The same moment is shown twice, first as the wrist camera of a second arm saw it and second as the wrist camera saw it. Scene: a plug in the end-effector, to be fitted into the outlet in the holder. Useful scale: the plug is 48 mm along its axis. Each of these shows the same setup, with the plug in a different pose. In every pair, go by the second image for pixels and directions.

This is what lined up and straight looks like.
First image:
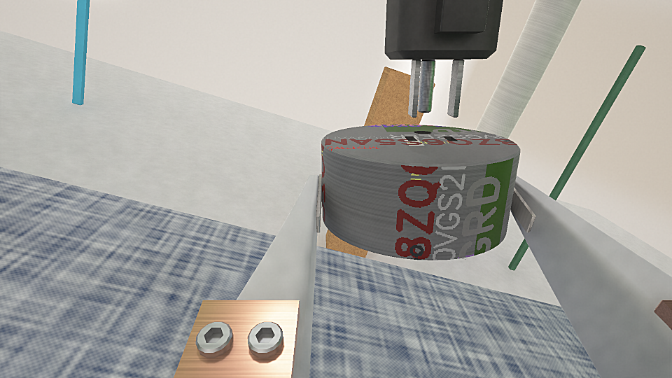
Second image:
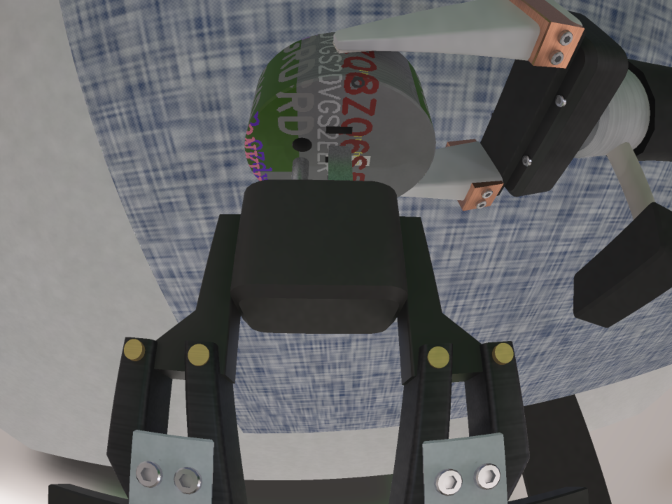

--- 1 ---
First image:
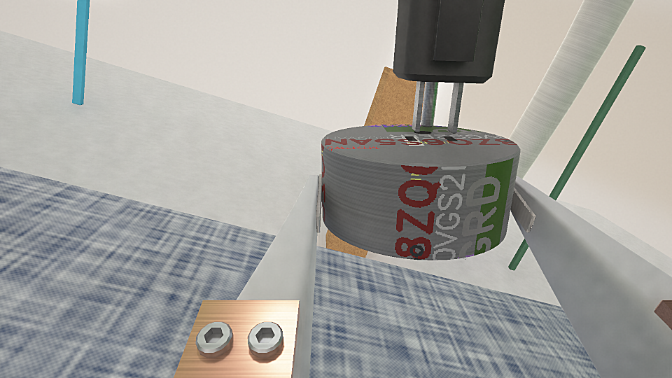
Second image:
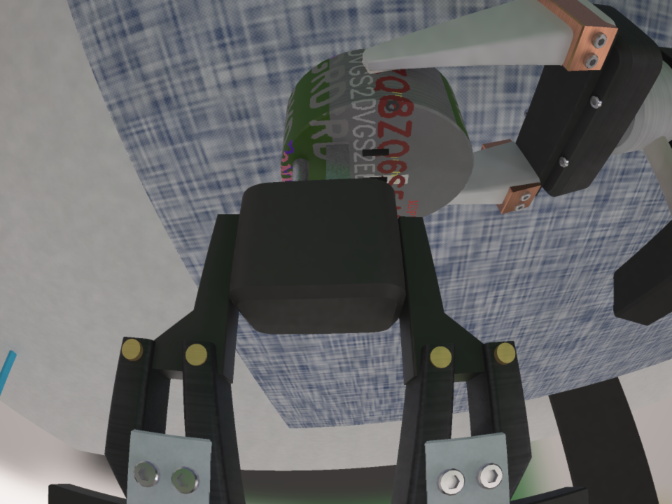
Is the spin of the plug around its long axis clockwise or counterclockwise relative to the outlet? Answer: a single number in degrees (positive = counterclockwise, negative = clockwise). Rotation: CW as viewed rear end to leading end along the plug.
-1

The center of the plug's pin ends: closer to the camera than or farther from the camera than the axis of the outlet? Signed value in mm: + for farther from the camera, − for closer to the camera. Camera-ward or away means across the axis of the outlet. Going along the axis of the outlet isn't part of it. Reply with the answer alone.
-3.4
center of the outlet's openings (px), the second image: [358, 167]
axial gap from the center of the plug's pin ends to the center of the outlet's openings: 0.4 mm

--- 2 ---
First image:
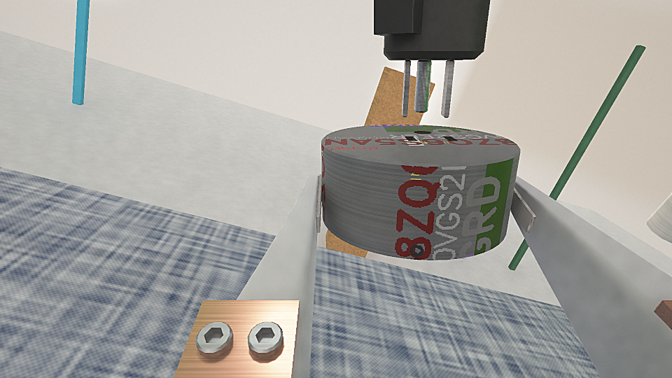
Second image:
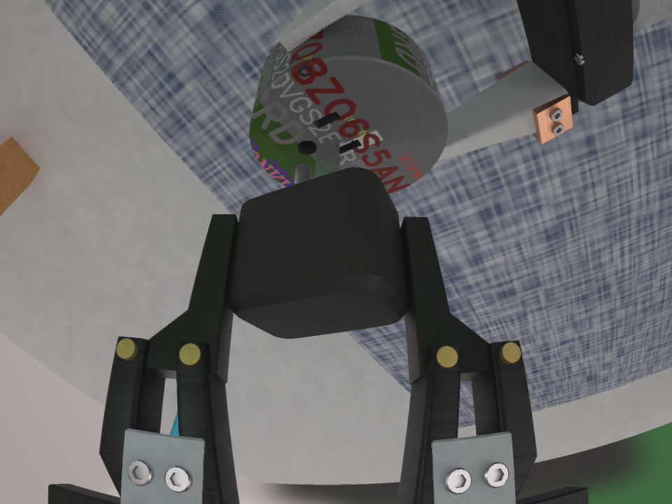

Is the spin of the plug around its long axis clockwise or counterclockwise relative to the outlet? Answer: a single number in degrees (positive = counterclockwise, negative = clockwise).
-7

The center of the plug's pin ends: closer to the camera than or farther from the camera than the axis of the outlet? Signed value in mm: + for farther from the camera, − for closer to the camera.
+2.2
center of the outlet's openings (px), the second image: [323, 140]
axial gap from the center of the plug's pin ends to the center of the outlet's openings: 6.9 mm

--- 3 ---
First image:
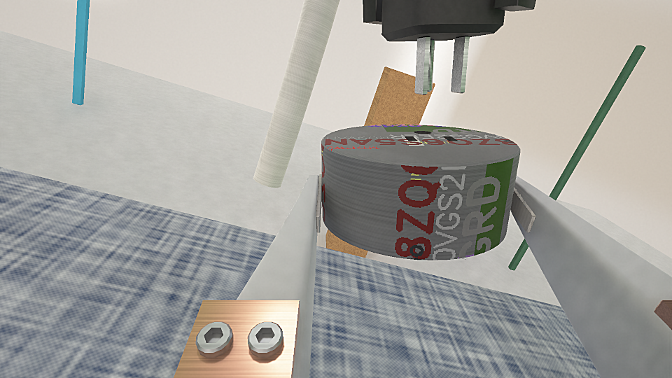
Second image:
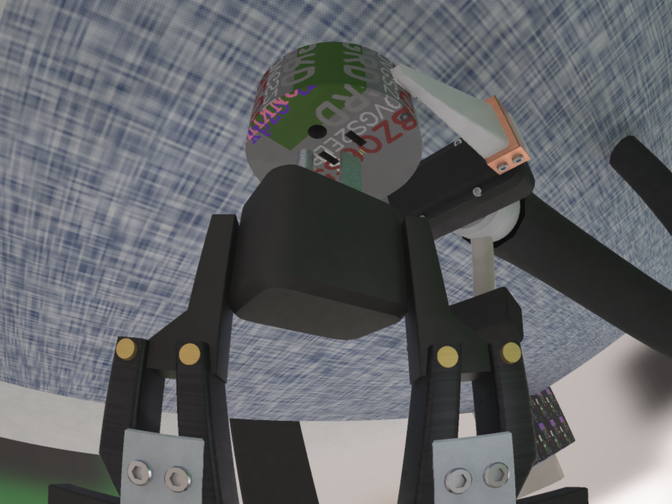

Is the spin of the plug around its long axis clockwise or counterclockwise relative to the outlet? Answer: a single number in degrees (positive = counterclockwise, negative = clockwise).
+11

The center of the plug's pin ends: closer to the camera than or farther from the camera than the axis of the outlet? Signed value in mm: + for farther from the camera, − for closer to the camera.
-4.7
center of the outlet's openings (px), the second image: [330, 140]
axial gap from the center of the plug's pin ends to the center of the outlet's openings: 13.6 mm
